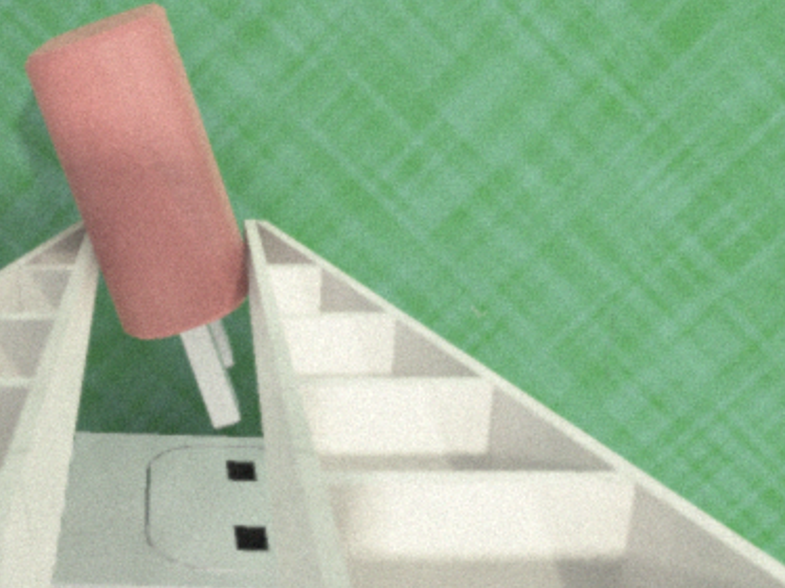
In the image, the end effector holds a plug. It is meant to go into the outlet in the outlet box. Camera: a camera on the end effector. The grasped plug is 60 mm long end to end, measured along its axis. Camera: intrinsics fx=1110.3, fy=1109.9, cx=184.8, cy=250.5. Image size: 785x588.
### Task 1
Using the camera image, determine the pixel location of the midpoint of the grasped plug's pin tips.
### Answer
(224, 388)
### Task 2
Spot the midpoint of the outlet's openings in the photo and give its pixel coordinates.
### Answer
(245, 502)
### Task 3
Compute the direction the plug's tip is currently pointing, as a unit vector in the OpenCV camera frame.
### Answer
[0.32, 0.91, 0.26]
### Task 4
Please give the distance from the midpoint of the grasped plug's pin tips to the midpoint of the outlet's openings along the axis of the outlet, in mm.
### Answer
20.1
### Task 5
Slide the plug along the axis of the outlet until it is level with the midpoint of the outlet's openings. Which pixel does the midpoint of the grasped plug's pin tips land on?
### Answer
(218, 501)
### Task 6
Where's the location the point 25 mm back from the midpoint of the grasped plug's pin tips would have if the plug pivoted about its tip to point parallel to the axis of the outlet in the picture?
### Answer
(233, 238)
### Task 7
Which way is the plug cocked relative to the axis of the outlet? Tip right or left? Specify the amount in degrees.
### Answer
21° right
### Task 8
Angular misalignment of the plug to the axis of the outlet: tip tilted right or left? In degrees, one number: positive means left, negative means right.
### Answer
-21
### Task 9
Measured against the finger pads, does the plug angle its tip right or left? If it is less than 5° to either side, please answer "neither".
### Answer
Right
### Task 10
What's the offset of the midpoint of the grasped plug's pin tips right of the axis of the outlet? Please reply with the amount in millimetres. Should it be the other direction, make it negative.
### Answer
-4.6
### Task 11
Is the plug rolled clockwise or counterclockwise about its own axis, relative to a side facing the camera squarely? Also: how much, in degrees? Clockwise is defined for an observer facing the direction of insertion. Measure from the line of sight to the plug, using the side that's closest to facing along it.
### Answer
6° clockwise
